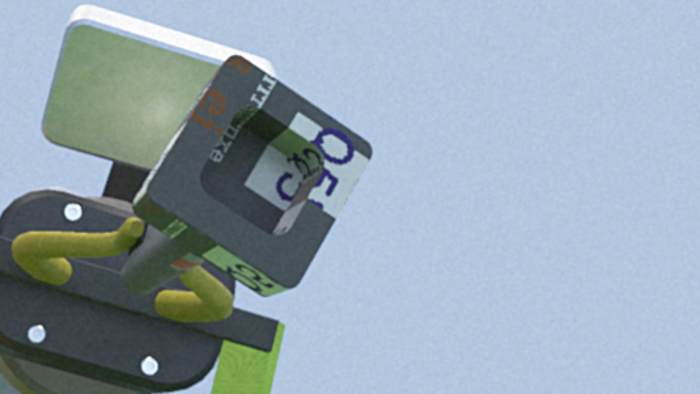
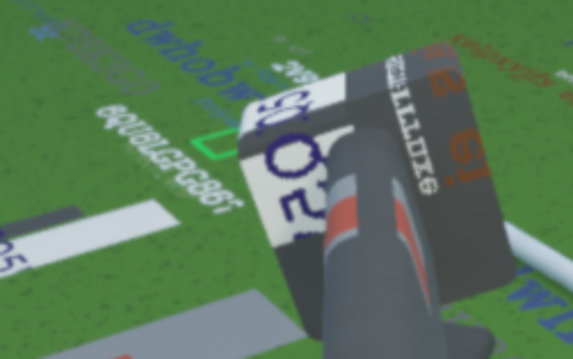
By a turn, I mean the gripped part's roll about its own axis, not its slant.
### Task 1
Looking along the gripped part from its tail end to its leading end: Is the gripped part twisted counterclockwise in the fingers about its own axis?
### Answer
Yes
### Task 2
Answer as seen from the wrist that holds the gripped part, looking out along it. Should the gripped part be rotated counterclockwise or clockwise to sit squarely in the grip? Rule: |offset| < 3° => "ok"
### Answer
Clockwise
